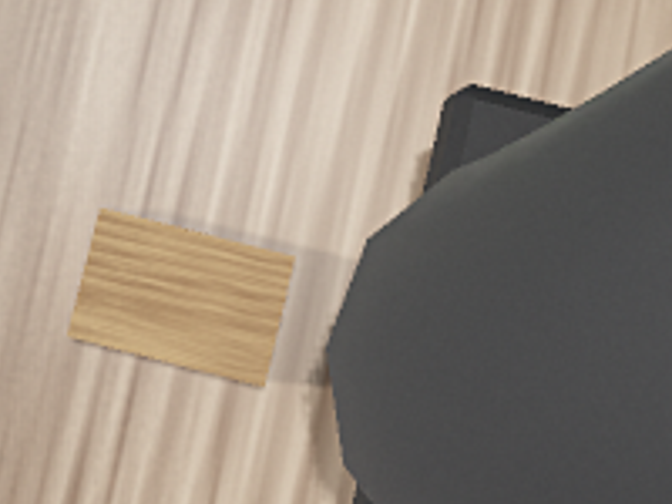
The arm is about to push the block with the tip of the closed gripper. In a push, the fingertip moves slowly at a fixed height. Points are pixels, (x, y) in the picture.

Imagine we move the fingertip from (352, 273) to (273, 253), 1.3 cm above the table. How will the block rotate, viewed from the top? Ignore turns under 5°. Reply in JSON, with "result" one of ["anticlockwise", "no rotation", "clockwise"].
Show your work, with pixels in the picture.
In the picture, it goes mostly left.
The center of mass is at (182, 295).
The push's line passes above the center of mass.
Pushing left, above the center of mass, turns it counterclockwise.
Answer: {"result": "anticlockwise"}
